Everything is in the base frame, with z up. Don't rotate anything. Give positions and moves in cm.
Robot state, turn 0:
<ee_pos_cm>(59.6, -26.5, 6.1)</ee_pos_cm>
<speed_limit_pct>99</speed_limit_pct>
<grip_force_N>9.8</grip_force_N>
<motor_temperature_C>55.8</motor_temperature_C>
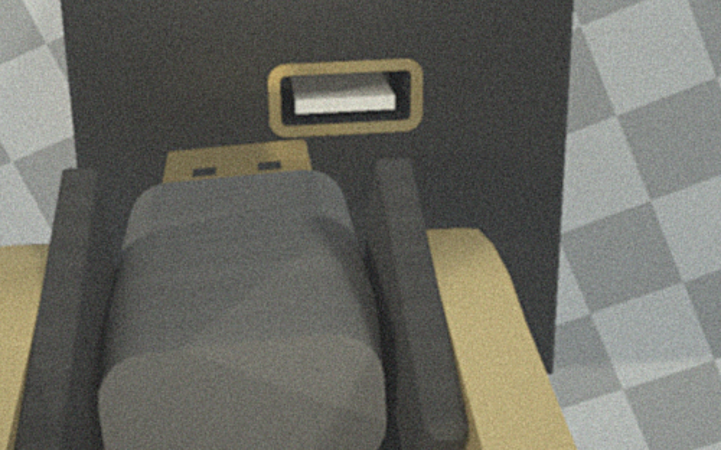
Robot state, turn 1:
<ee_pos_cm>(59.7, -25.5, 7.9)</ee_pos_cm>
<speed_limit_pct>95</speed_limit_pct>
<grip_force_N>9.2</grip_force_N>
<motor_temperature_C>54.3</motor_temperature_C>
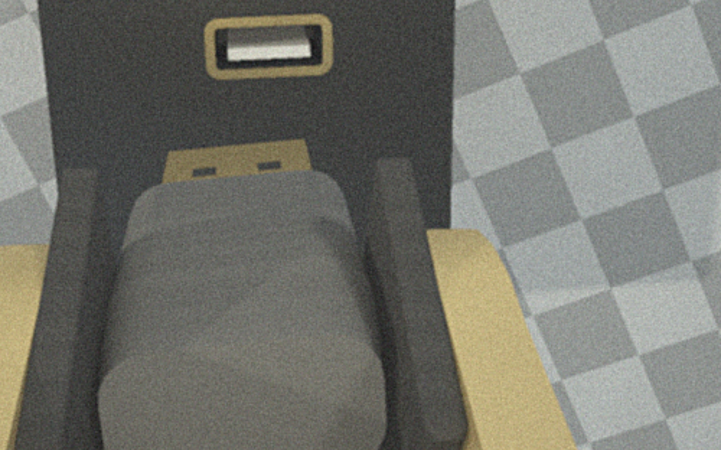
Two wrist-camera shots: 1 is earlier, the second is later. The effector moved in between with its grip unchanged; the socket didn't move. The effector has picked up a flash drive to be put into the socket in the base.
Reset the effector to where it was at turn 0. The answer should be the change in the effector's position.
(-0.1, -1.0, -1.8)
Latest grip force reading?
9.2 N
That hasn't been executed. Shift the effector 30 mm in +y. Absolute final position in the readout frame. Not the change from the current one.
(59.7, -22.5, 7.9)
